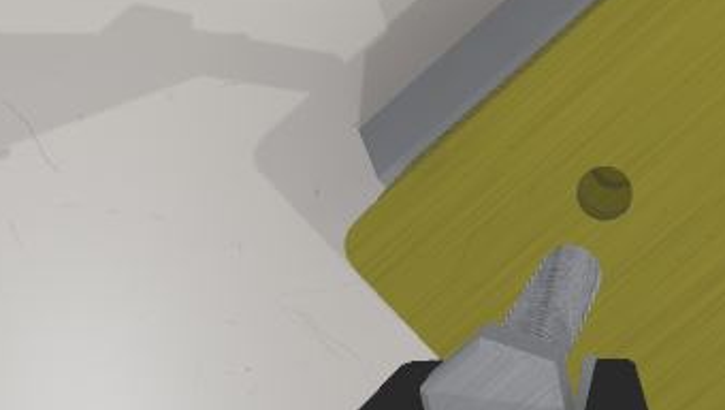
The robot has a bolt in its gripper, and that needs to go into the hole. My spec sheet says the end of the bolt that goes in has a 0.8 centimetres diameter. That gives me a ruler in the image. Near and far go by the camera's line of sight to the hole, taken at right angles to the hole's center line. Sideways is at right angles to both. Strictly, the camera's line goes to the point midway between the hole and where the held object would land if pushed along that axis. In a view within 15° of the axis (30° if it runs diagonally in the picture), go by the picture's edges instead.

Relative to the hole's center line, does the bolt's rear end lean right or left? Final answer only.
Left
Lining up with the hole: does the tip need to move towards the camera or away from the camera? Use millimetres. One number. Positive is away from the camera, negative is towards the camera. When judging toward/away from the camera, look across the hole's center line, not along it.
0.8
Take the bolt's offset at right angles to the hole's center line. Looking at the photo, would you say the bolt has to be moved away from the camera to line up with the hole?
Yes
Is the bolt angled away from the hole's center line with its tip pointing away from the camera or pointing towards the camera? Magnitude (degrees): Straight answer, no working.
Away, 4.6°
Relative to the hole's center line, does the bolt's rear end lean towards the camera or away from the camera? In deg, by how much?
Towards, 4.6°
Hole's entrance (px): (604,193)
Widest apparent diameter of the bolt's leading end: 61 px
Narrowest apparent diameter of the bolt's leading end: 60 px
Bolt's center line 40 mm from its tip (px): (514,378)
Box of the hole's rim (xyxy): [576, 166, 632, 220]
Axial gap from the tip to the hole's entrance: 39.5 mm
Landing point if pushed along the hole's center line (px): (604,187)
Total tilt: 5.0°
